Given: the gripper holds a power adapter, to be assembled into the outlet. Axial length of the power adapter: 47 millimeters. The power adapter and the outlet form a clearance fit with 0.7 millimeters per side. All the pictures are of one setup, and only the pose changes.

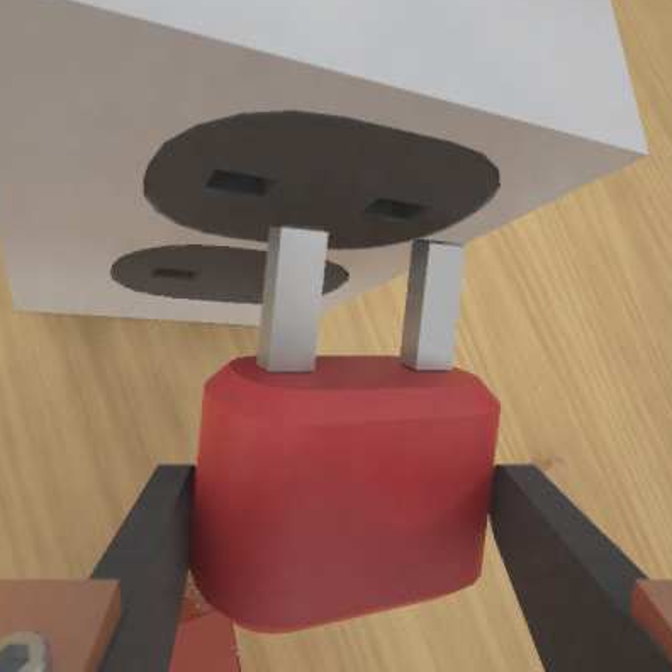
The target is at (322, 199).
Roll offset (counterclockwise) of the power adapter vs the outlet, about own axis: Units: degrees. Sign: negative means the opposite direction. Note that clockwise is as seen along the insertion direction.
-1.5
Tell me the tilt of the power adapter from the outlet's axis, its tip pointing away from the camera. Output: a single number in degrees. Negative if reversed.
-19.8
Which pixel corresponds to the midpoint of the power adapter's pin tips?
(373, 233)
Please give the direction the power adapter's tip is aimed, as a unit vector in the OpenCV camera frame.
[0.10, -0.99, -0.05]

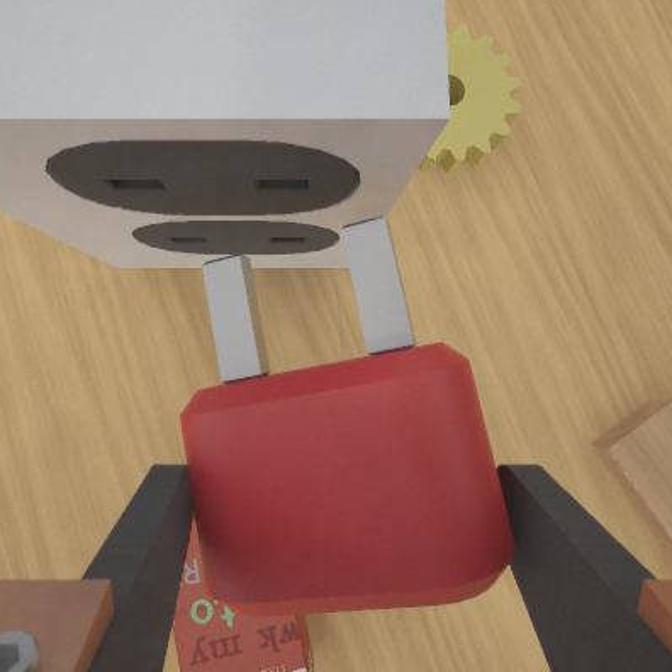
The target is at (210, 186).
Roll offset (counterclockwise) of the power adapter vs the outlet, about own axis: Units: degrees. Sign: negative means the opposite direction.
+17.7
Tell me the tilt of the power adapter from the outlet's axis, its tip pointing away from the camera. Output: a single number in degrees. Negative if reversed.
+1.6
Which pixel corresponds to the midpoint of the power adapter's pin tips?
(292, 241)
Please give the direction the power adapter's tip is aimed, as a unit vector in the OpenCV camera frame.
[-0.19, -0.97, 0.17]

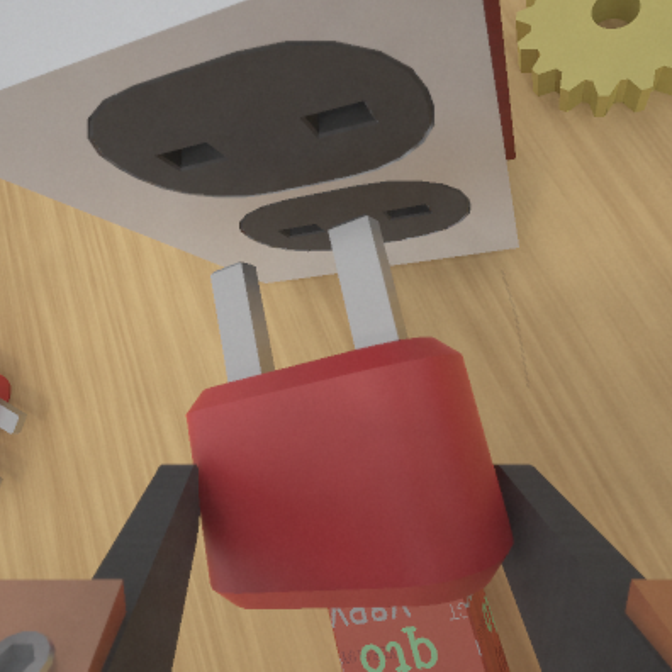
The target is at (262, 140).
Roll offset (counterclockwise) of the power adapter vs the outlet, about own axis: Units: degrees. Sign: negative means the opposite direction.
+7.2
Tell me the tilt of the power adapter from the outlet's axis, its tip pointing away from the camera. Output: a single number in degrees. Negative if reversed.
+1.3
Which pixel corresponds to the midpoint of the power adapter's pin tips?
(288, 246)
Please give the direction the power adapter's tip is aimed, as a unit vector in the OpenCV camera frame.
[-0.20, -0.95, 0.26]

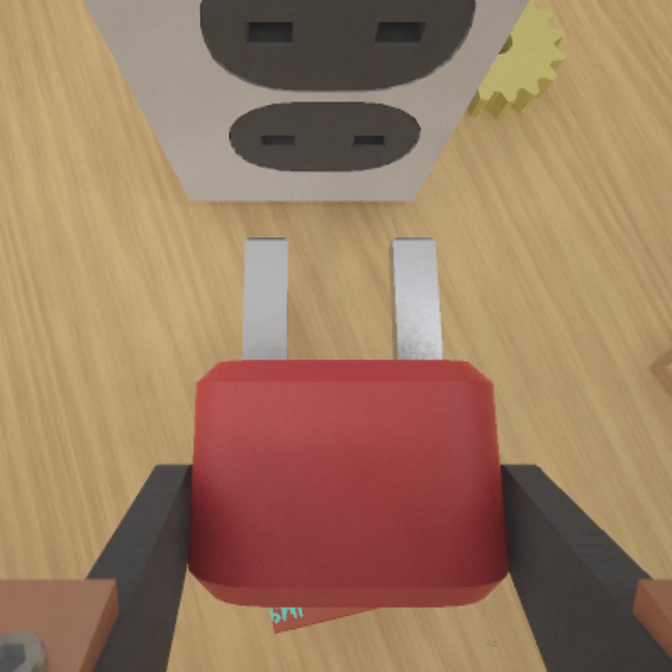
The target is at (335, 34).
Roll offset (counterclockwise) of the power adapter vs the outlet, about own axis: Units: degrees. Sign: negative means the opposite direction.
0.0
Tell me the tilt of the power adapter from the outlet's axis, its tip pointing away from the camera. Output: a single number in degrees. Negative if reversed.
0.0
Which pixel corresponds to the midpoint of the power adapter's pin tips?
(339, 240)
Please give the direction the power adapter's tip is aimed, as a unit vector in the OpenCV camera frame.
[0.00, -0.97, 0.24]

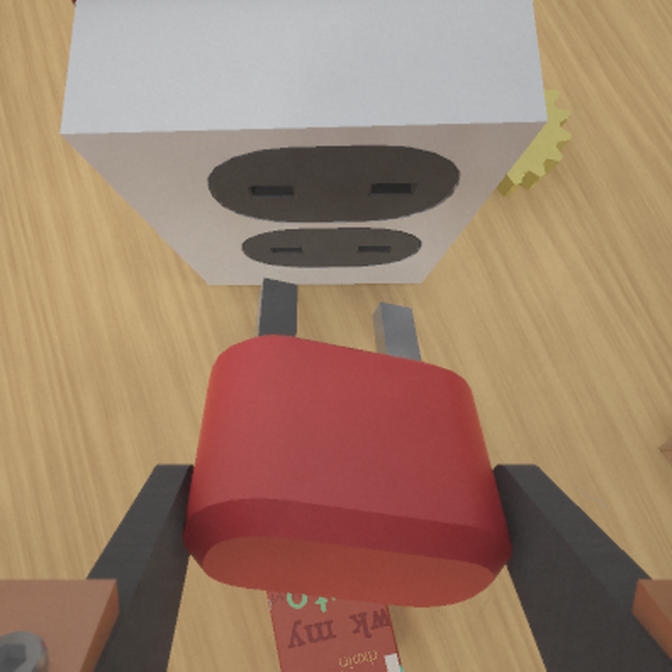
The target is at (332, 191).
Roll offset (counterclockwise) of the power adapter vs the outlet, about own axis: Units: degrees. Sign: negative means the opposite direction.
-17.7
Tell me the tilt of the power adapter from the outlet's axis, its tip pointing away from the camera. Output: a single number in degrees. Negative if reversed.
+33.6
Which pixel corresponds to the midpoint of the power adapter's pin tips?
(336, 298)
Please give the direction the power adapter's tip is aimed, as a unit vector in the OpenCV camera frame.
[0.02, -0.67, 0.74]

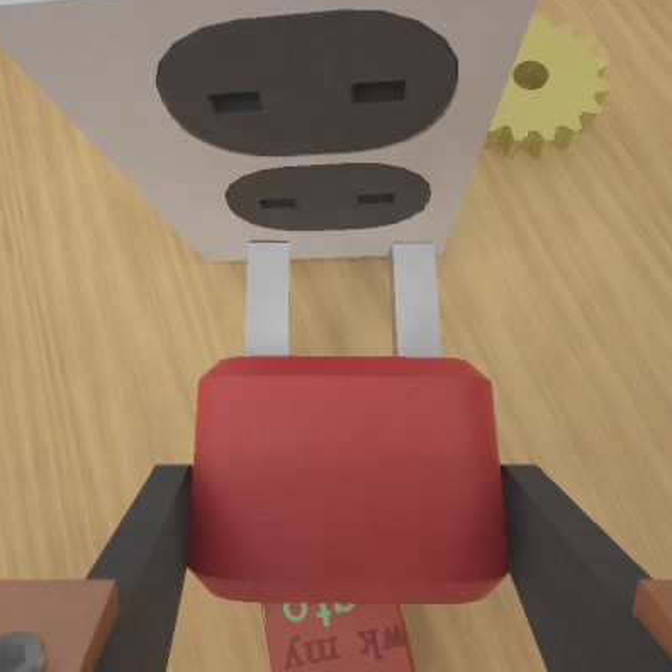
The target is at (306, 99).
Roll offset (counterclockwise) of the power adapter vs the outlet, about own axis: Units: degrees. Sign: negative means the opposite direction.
-7.6
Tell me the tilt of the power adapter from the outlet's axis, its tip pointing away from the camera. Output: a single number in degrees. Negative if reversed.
0.0
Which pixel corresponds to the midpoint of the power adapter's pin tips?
(339, 244)
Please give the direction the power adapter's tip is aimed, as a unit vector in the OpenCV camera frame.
[0.01, -0.96, 0.30]

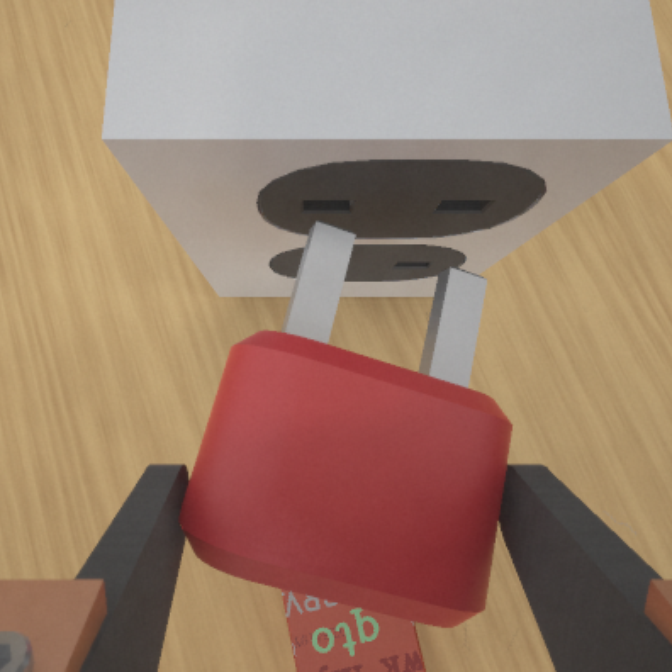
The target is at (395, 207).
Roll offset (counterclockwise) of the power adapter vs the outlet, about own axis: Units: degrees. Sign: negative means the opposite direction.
-12.3
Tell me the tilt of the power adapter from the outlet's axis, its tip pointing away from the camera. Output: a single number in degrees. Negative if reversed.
+5.9
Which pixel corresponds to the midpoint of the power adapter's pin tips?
(399, 251)
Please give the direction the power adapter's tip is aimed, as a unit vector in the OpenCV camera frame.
[0.26, -0.92, 0.28]

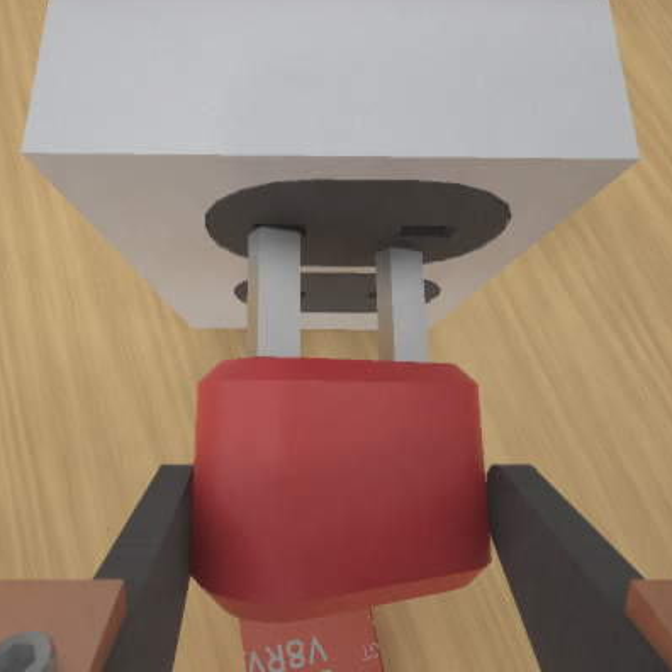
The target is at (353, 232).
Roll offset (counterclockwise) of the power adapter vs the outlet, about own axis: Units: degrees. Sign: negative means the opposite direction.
-27.0
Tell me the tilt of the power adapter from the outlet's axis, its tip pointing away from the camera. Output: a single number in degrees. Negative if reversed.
-3.5
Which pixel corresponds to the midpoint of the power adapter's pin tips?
(339, 240)
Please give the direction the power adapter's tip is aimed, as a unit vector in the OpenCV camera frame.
[0.00, -0.97, 0.24]
